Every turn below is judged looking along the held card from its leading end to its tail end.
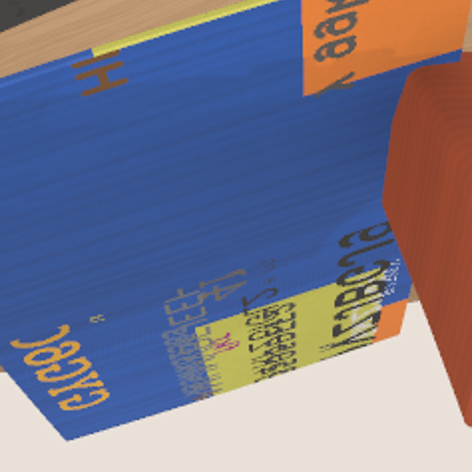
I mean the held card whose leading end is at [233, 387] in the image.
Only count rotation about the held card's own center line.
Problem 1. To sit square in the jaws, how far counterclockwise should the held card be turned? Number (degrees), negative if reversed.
14
